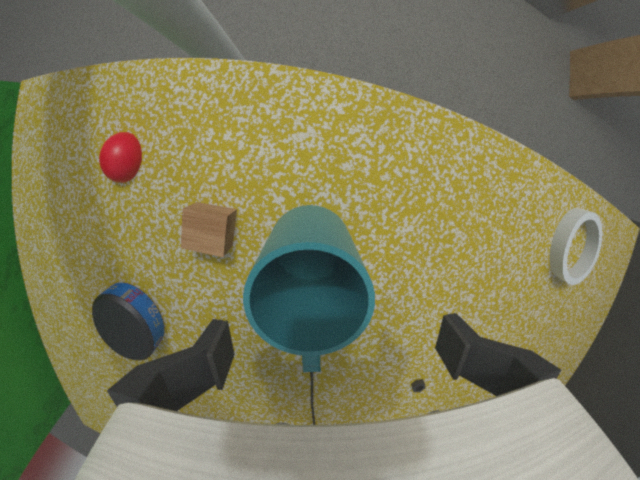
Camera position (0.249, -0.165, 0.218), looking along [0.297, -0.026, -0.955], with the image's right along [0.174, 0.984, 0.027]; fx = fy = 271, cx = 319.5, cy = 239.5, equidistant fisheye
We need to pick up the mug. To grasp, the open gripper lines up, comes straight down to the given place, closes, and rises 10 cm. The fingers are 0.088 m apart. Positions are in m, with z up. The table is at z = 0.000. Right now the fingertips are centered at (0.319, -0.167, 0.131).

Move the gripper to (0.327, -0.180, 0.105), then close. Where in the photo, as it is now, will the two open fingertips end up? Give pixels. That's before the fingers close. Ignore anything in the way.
(227, 322) and (396, 320)

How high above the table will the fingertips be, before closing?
0.105 m

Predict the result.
The fingers miss it, and close on air.

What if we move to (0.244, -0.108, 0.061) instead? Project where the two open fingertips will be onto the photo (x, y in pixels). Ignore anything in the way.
(332, 131) and (468, 142)

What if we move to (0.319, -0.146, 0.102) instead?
(286, 298) and (452, 291)

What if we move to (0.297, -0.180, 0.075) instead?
(225, 248) and (378, 247)

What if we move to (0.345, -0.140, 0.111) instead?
(308, 347) and (465, 334)
